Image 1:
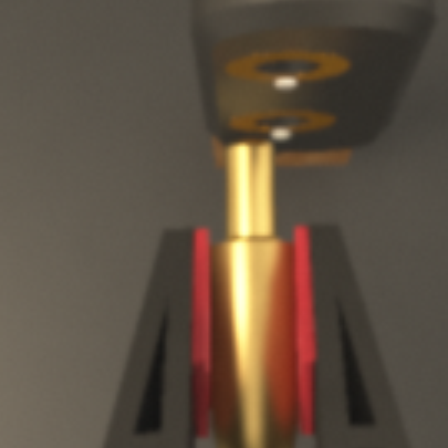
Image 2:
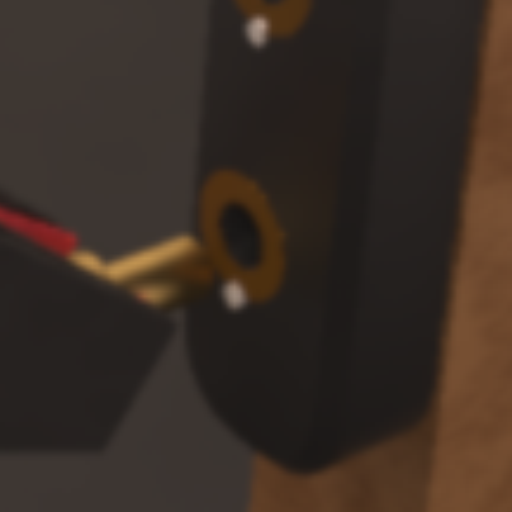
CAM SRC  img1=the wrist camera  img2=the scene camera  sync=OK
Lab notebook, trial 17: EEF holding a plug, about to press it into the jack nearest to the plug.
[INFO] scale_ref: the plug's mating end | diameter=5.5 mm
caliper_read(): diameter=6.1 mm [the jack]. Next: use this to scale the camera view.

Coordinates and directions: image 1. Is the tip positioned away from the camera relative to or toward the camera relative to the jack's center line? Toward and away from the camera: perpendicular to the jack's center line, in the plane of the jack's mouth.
away

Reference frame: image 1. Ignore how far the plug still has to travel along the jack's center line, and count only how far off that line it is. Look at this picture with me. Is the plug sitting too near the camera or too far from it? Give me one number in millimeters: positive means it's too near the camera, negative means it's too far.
-4.5 mm

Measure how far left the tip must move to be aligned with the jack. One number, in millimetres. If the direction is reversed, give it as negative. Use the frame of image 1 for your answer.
-3.6
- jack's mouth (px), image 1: [282, 121]
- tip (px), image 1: [249, 142]
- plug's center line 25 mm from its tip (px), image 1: [254, 387]
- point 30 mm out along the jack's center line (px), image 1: [291, 425]
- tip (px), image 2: [200, 265]
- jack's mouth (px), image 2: [241, 235]
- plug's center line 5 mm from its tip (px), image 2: [152, 283]
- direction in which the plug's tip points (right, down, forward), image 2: [0.76, -0.19, 0.63]
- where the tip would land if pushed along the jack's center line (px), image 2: [212, 260]
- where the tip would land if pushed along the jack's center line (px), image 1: [249, 130]

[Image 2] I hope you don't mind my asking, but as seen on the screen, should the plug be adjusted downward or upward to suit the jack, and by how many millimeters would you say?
Upward, 1.1 mm

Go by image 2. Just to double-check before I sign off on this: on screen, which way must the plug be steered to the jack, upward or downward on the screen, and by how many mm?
Upward, 1.1 mm
